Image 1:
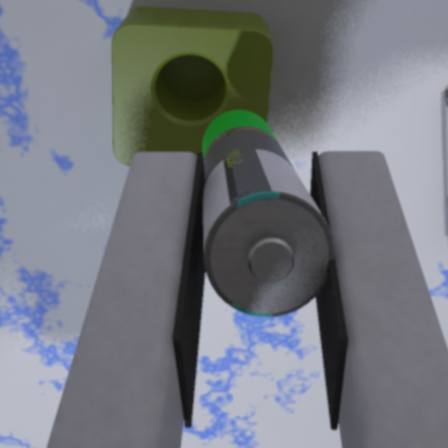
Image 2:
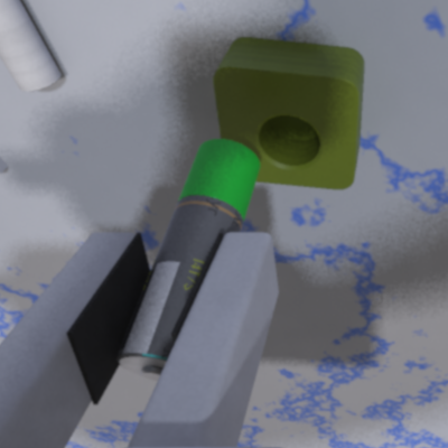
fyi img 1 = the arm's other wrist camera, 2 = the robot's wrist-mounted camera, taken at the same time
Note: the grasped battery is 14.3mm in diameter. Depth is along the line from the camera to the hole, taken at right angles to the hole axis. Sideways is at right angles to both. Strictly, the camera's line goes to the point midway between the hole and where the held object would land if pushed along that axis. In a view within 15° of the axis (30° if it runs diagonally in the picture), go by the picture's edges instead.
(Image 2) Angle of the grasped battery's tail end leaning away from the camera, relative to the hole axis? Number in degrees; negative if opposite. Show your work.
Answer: If it were straight, the grasped battery would be seen about 41° from end-on
It's seen about 54° from end-on
Its tail end leans 54 - 41 = 13° further from the camera, so its tip points nearer to the camera
So: 13

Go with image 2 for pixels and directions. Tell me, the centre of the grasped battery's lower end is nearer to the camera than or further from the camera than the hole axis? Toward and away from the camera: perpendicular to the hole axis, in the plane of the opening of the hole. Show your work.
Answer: Image 2: tip at (230, 158), hole at (288, 143)
Image 1: tip at (238, 144), hole at (190, 89)
Let g be the gap along the axis, d the offset away from image 2's camera, and s the offset to the right in image 2
s ≈ -11.8 mm
In image 2 it looks 7.5 mm out along the axis: 0.61 g + 0.79 d + 0.05 s = 7.5
In image 1 it looks 9.2 mm out along the axis: 0.37 g - 0.91 d - 0.2 s = 9.2
Solving: g = 15.1 mm, d = -1.4 mm
So: Nearer
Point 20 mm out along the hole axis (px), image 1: (183, 128)
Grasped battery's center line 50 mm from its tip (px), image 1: (270, 256)
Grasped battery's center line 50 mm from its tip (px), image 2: (156, 369)
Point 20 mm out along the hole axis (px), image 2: (273, 193)
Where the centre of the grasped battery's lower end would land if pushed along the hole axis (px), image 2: (245, 122)
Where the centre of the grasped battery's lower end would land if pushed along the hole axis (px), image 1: (237, 113)
